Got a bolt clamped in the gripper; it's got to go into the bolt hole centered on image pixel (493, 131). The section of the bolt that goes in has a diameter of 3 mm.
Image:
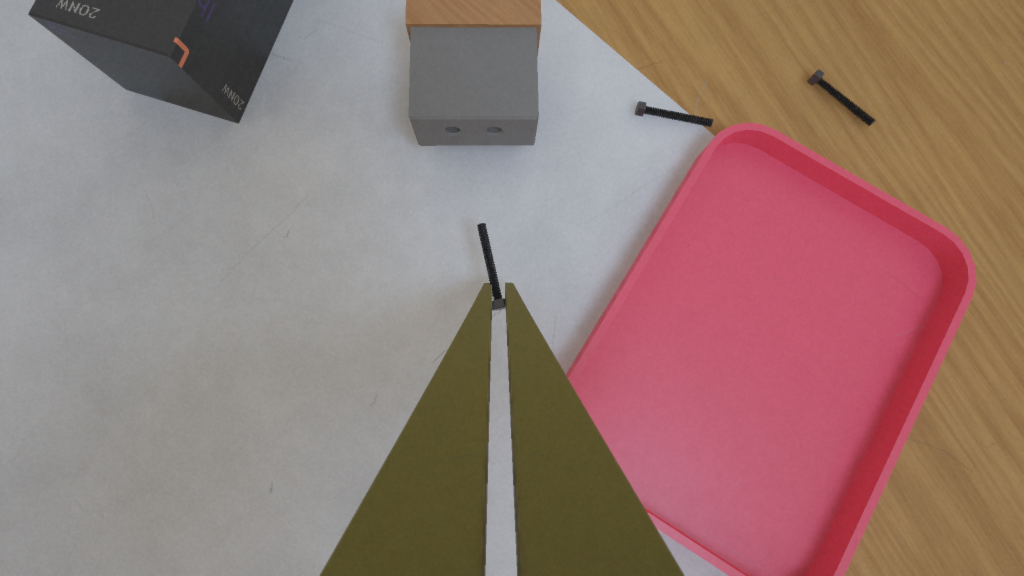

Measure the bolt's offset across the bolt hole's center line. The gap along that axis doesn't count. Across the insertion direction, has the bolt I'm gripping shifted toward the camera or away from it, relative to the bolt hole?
It has shifted away from the camera.

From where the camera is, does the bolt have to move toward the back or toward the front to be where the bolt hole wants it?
front

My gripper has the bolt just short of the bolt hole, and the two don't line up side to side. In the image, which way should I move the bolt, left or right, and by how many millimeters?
Right, 4.0 mm

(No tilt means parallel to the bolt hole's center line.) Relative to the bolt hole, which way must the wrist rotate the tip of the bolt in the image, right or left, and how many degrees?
Right, 12 degrees
